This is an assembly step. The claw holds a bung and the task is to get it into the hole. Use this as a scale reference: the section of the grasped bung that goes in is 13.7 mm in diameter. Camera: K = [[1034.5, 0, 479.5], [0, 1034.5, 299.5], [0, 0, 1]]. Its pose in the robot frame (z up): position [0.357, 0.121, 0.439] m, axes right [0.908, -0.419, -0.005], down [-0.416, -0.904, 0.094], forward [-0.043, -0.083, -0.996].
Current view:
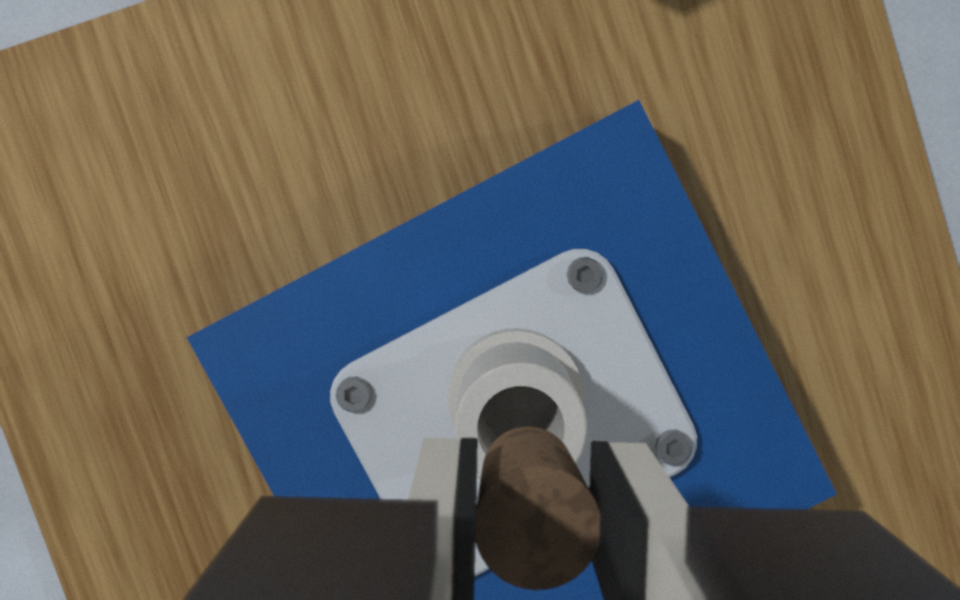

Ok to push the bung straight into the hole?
Yes. It's lined up and straight, so guide it straight in.
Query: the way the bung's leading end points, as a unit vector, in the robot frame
[0.00, 0.00, -1.00]
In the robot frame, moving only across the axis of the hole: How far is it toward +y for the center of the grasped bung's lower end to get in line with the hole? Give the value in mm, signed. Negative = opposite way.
-0.2
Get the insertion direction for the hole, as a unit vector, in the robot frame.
[0.00, 0.00, -1.00]
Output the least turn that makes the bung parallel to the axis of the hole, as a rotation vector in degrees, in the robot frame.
[0, 0, 0]
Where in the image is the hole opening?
(520, 429)
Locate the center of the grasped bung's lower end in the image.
(528, 471)
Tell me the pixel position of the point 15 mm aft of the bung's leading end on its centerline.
(533, 503)
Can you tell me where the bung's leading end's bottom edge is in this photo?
(527, 516)
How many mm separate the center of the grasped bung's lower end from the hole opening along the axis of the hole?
Can't tell exactly from nearly end-on: about 13 to 31 mm. A look from the side would settle it.
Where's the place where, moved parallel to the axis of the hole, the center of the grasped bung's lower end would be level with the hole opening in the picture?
(520, 427)
